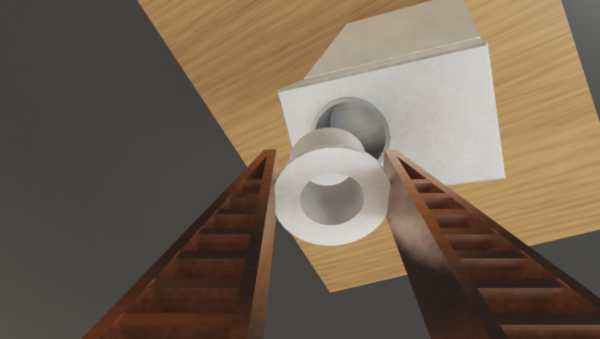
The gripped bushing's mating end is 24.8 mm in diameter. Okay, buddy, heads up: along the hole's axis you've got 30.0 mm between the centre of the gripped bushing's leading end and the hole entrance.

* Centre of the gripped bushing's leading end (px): (327, 162)
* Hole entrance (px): (349, 137)
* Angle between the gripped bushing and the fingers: 8 deg
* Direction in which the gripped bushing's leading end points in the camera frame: [0.00, -0.52, 0.86]
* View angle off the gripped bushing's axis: 30 deg
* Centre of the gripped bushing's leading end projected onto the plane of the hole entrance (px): (346, 139)
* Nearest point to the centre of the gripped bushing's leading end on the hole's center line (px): (330, 160)

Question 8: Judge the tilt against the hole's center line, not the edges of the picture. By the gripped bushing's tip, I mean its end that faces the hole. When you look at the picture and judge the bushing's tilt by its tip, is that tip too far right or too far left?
The tip is too far left.

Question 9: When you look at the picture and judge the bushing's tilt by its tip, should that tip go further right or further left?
The tip should go further right.

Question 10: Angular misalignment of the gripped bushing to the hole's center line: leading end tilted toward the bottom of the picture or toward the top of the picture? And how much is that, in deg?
Up, 12 deg

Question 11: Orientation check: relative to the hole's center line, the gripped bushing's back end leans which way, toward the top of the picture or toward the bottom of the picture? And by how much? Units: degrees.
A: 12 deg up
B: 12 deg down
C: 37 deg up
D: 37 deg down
B

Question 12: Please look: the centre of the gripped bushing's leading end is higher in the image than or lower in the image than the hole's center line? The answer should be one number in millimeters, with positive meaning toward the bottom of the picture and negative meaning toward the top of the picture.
1

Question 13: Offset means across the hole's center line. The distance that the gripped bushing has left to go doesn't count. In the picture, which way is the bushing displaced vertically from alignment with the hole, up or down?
Down
